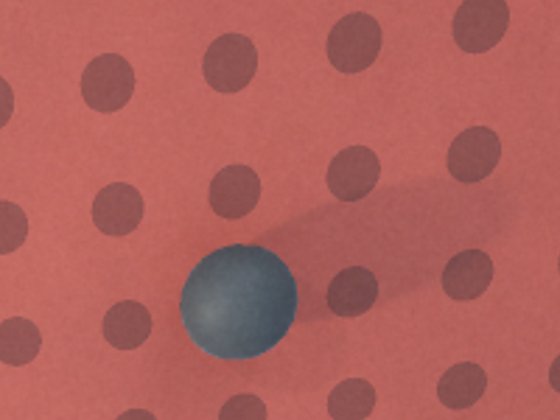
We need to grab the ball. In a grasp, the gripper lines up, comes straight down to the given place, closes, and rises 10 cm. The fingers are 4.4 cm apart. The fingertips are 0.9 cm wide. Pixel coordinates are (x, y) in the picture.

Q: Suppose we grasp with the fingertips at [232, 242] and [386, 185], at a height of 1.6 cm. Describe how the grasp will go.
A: A finger hits the ball on the way in.
